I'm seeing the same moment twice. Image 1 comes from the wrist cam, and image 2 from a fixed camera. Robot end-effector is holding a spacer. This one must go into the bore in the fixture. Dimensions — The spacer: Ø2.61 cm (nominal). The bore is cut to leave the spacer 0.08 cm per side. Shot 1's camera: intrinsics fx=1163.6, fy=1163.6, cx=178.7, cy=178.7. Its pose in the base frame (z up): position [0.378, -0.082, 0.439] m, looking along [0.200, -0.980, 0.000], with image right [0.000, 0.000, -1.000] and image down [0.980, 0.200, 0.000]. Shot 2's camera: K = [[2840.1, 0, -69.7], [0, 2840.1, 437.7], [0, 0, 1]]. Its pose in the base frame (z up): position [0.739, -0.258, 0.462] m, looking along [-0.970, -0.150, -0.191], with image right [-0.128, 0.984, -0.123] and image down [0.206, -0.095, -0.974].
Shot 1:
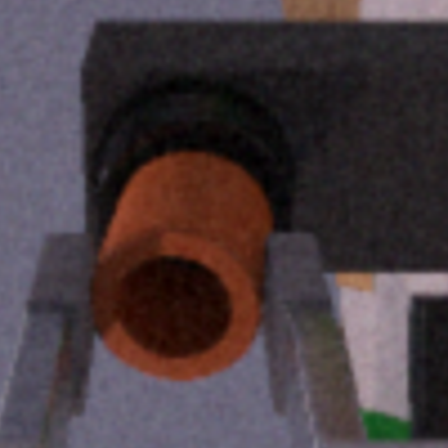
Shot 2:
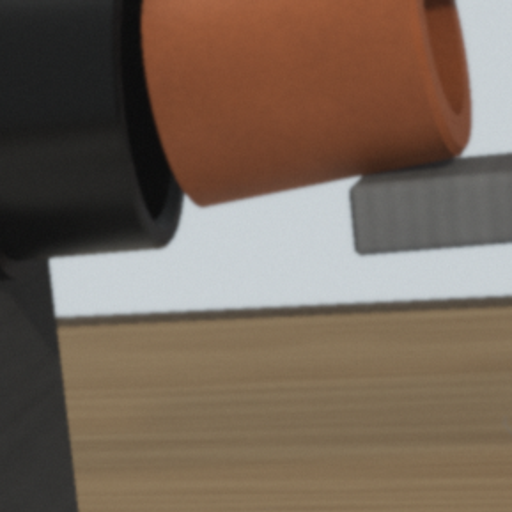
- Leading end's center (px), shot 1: (194, 222)
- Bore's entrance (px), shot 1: (194, 213)
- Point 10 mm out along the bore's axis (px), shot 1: (194, 236)
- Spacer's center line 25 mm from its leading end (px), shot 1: (177, 294)
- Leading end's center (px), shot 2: (182, 91)
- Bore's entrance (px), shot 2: (153, 94)
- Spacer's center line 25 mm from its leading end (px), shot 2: (404, 42)
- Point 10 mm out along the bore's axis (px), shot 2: (242, 85)
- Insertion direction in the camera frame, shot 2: [-0.95, 0.06, 0.30]
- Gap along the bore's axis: 3.3 mm
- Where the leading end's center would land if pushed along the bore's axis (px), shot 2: (152, 94)
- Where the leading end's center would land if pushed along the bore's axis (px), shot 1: (193, 215)

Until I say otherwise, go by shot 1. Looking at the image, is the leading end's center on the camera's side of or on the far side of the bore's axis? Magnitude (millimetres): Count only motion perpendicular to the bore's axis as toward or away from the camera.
Far side, 0.4 mm

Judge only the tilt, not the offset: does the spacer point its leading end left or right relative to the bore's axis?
Right

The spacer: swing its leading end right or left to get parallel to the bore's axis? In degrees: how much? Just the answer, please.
Left, 7°

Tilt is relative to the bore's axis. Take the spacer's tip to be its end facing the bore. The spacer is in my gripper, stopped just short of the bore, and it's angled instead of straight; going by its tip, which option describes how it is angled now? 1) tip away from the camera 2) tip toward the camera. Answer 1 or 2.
2

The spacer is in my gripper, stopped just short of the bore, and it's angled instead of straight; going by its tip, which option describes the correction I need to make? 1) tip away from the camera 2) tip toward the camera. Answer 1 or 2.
1

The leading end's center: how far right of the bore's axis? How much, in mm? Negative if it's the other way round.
0.0
